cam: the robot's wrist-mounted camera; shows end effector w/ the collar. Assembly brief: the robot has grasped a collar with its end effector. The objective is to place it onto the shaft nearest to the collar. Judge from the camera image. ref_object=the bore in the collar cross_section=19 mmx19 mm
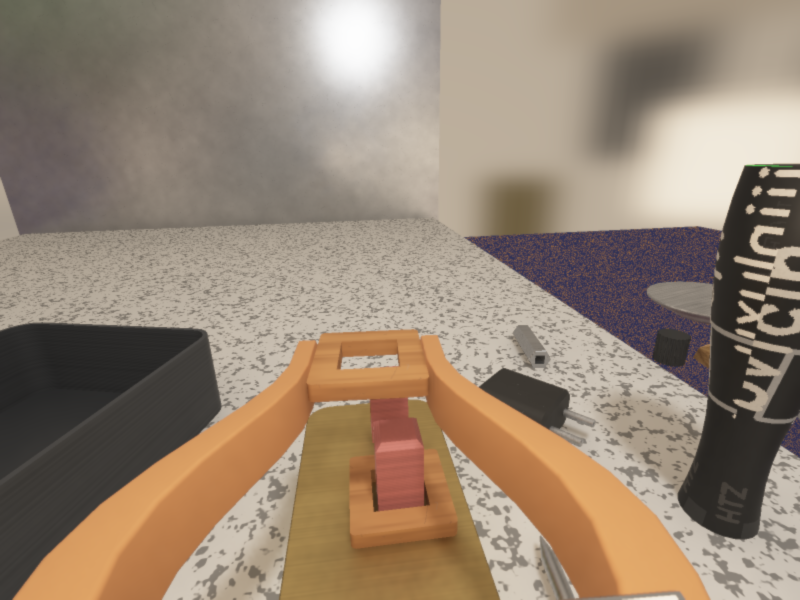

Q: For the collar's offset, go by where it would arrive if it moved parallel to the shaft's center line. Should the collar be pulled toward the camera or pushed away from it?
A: pulled

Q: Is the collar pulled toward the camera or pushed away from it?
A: pushed

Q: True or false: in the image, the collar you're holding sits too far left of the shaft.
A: True

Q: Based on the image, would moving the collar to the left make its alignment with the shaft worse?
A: Yes

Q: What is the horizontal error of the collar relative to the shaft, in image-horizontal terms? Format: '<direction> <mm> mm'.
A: left 8.2 mm

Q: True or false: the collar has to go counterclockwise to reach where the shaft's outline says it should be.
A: True.

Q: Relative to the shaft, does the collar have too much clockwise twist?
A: Yes.
